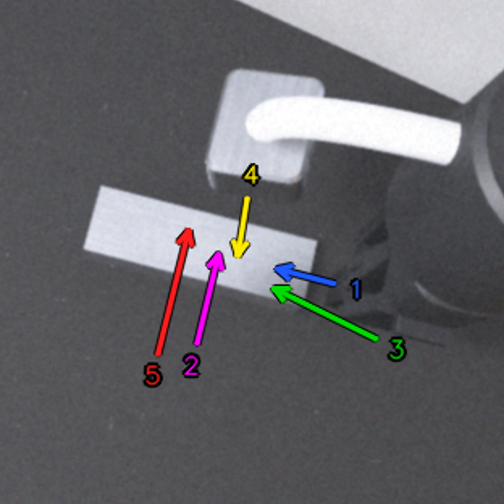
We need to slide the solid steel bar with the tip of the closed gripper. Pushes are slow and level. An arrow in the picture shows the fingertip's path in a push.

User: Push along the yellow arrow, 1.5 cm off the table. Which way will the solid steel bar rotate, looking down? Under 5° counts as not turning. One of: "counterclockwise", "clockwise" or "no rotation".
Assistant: clockwise
